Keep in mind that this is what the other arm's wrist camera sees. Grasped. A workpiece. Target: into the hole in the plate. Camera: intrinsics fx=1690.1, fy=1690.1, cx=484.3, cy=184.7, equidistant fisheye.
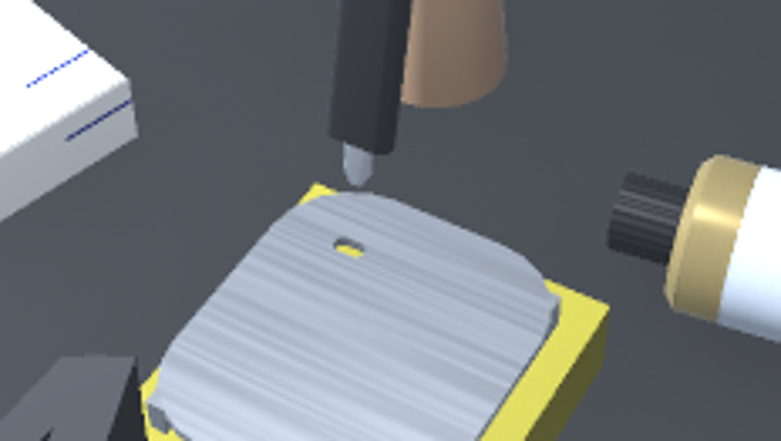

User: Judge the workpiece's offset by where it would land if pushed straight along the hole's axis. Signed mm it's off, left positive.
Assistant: -1.5 mm
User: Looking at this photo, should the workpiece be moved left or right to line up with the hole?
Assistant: It should be moved left.
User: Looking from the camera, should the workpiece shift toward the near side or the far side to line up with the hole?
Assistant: Near side
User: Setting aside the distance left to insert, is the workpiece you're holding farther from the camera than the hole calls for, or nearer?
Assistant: Farther
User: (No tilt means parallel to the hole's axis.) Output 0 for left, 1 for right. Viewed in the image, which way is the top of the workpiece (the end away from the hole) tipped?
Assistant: 1
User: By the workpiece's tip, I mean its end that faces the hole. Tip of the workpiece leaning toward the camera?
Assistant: Yes
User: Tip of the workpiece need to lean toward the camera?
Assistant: No
